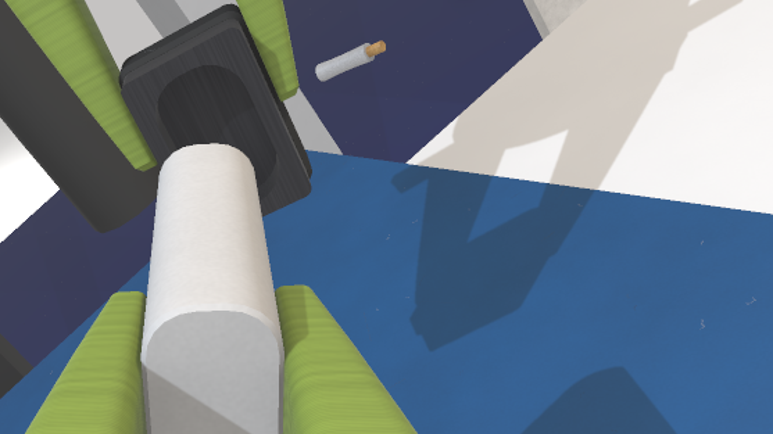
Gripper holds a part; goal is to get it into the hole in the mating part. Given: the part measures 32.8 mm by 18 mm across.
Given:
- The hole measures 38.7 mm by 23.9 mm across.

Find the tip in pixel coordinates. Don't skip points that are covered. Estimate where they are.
(208, 226)
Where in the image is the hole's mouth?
(218, 142)
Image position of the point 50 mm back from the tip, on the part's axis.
(212, 363)
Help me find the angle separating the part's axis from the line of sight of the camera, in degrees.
23°
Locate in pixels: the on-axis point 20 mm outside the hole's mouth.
(220, 168)
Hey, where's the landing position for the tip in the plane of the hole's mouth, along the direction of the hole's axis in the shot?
(205, 127)
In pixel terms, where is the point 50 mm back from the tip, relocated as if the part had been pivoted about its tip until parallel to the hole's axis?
(212, 363)
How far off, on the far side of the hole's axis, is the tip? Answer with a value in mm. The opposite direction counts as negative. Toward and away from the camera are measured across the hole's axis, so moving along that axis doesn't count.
-4
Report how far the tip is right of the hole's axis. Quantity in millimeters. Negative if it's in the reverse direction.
-3
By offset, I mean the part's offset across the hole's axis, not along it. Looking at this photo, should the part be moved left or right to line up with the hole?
It should be moved right.
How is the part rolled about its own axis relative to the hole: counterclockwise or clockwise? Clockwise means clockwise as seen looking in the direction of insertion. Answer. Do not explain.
clockwise
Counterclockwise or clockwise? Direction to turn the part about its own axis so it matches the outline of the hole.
counterclockwise
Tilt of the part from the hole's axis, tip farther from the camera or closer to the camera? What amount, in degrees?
0°
